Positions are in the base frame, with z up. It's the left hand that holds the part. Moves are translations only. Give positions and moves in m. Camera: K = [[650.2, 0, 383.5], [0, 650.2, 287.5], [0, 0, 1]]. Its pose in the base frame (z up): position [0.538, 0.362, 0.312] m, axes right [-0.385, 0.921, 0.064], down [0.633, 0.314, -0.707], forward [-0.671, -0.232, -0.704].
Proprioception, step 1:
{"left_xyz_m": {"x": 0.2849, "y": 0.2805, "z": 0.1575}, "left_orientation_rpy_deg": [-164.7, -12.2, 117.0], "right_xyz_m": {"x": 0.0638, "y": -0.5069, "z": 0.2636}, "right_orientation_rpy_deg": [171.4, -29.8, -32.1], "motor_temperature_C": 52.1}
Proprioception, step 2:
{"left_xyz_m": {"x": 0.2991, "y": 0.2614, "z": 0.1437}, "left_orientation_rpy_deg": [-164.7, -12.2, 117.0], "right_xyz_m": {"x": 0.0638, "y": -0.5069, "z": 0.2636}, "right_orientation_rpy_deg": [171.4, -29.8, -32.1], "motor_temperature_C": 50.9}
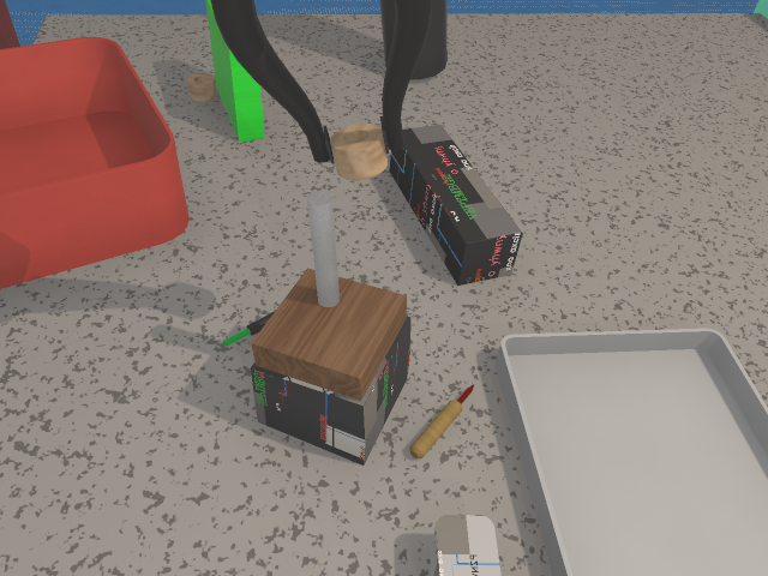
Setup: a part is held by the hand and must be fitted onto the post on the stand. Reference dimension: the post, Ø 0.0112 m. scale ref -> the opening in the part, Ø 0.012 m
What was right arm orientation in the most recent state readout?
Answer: [171.4, -29.8, -32.1]

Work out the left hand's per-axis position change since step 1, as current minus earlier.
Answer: {"x": 0.0142, "y": -0.0191, "z": -0.0138}

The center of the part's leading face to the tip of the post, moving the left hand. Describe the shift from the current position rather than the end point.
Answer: {"x": 0.0265, "y": -0.0092, "z": -0.0040}

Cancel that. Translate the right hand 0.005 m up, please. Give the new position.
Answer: {"x": 0.0638, "y": -0.5069, "z": 0.2686}
